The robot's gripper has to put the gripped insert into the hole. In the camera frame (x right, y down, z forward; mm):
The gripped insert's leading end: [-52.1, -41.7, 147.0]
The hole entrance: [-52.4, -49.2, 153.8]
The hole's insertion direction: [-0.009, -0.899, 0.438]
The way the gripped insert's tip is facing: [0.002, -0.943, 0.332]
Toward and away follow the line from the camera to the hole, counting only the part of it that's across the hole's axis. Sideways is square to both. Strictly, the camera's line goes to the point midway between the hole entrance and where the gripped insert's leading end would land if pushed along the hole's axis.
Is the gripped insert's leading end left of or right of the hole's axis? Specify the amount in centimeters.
Left, 0.10 cm
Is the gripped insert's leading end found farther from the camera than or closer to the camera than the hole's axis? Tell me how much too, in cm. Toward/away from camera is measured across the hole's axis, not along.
Closer, 0.27 cm
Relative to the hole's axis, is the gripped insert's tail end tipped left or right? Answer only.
Right
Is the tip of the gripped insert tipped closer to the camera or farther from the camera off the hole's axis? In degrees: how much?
Closer, 6°
